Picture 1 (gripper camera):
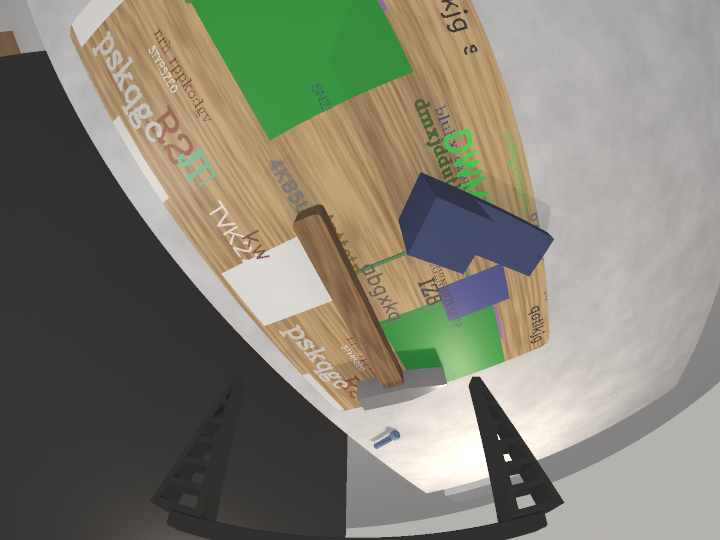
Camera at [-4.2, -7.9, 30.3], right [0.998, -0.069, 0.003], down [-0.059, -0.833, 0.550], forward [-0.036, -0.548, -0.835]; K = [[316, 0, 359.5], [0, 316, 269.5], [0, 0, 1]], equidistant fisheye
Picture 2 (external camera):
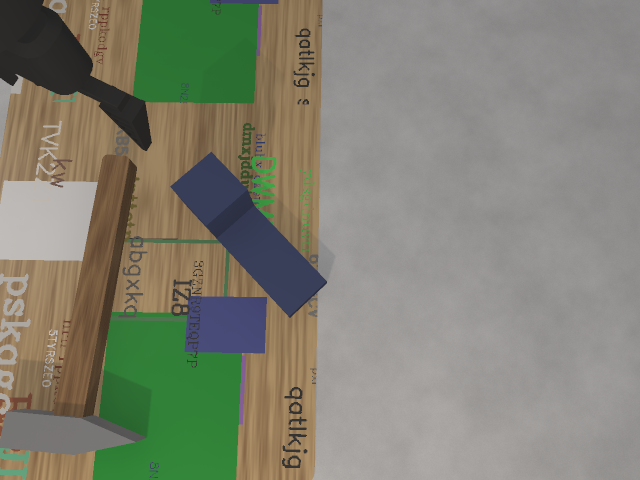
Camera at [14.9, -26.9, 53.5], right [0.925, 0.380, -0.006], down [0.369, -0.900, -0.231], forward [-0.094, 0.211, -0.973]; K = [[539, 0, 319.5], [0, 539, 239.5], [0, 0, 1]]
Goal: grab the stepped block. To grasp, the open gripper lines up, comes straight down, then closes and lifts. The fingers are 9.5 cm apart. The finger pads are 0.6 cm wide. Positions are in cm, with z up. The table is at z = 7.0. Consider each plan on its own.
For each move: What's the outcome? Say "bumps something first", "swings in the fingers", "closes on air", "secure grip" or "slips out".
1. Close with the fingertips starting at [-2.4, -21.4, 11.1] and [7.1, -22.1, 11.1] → closes on air
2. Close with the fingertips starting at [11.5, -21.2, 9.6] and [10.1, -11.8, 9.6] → closes on air
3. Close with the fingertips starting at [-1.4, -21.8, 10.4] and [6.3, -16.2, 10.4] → slips out
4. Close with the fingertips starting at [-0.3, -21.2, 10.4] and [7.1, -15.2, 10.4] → slips out
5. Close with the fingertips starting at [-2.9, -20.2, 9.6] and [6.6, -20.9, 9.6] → slips out
